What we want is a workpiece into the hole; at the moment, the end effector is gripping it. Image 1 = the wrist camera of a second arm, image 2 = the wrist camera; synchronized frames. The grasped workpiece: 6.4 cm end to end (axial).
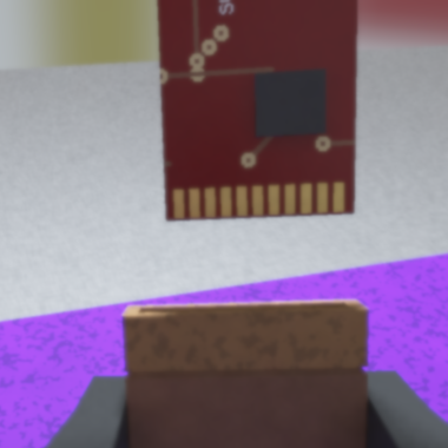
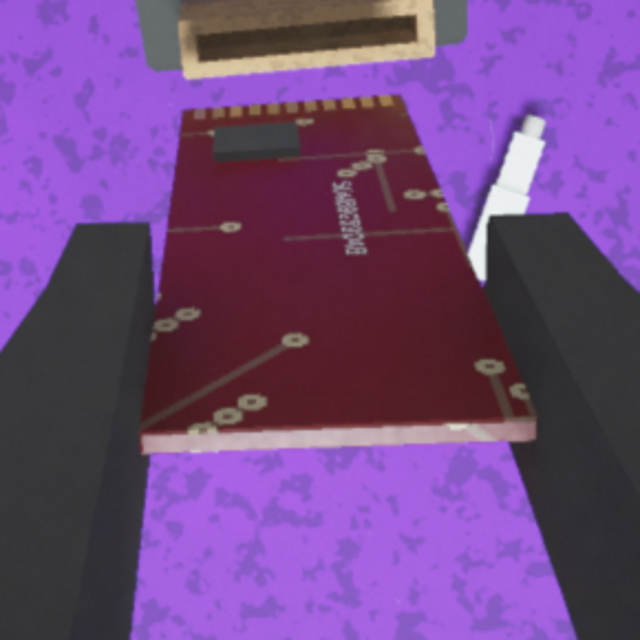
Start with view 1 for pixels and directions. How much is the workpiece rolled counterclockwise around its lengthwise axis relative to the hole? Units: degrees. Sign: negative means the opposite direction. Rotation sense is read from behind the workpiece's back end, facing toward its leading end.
-1
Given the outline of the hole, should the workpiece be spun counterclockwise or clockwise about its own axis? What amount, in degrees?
counterclockwise, 1°
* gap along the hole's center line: 10.7 mm
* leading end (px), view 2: (290, 107)
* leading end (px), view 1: (258, 217)
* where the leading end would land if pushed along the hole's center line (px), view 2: (287, 79)
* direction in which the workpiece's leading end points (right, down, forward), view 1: [0.04, 0.98, 0.18]
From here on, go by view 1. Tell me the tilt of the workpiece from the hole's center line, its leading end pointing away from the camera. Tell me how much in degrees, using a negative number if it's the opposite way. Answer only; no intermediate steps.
0
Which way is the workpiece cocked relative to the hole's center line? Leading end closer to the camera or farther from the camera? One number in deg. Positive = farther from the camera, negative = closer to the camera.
0
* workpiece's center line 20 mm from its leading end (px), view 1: (256, 53)
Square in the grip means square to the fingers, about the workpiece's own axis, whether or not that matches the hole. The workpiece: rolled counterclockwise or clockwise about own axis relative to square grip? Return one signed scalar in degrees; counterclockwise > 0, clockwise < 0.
2
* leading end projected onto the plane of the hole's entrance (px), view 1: (259, 300)
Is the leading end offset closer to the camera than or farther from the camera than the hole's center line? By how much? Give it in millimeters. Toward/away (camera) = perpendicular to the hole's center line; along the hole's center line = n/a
farther, 4.9 mm
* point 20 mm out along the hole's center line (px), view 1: (238, 142)
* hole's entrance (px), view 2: (305, 38)
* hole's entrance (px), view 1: (241, 307)
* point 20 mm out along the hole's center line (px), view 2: (316, 90)
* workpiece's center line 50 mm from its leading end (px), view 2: (320, 328)
